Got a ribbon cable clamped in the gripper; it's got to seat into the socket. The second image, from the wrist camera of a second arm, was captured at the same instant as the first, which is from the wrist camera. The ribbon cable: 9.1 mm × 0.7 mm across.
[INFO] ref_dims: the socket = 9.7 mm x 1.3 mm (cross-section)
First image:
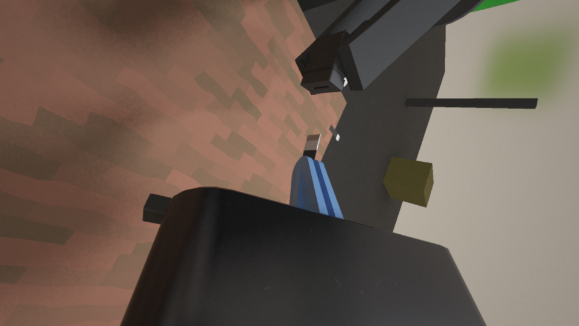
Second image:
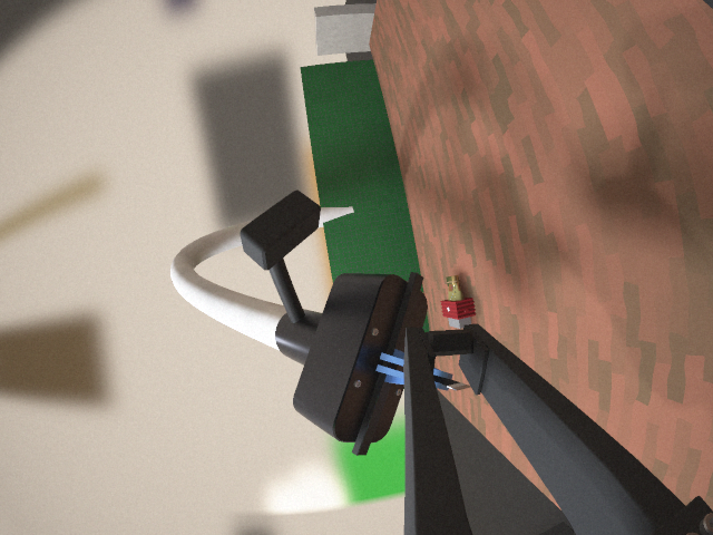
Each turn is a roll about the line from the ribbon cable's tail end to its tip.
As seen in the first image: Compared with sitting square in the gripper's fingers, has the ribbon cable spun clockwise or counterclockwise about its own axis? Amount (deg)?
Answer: Clockwise, 24°
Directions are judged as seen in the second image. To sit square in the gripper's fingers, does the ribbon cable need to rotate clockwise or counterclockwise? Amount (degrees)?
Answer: Clockwise, 24°
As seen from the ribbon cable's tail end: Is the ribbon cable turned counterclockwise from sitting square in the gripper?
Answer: No
